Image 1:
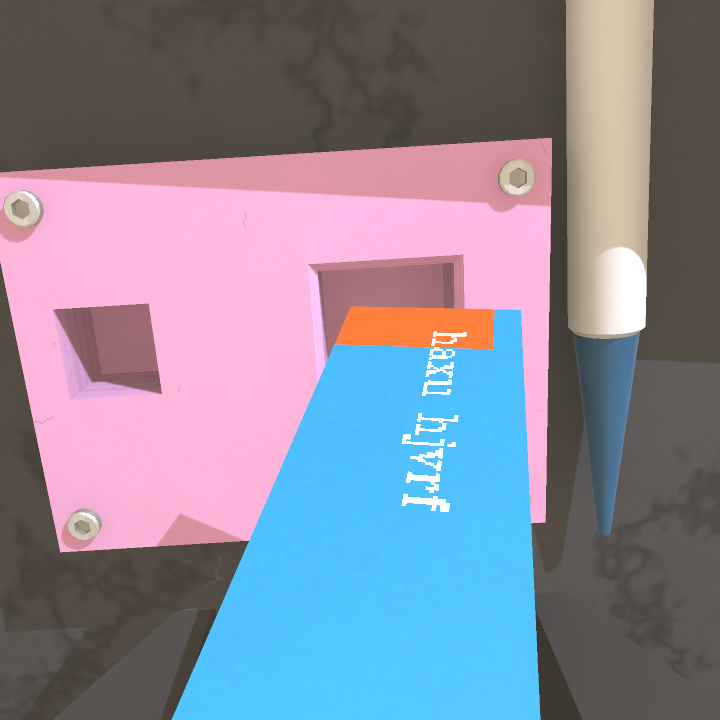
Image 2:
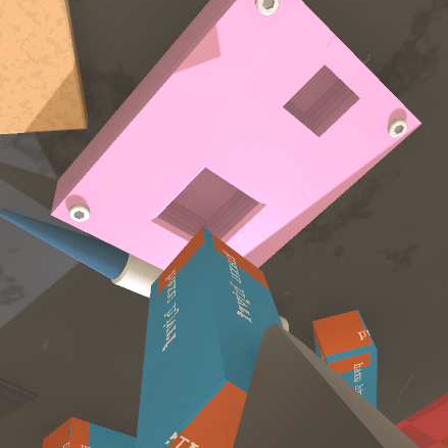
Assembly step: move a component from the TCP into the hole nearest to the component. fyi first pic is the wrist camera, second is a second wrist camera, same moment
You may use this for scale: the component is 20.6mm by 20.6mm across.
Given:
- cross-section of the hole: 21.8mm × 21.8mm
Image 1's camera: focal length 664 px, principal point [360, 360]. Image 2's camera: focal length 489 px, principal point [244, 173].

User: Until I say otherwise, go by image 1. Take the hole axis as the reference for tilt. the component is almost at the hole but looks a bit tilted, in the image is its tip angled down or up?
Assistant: its tip is angled up.
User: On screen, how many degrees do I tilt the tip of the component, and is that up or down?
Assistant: 15.5°, down
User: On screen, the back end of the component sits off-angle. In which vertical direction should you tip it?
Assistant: Up
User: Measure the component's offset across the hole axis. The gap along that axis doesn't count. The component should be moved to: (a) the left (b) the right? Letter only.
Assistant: a
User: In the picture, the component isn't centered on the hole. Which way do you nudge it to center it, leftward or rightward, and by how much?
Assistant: Leftward, 4.6 mm
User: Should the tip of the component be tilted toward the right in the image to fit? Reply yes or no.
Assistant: no
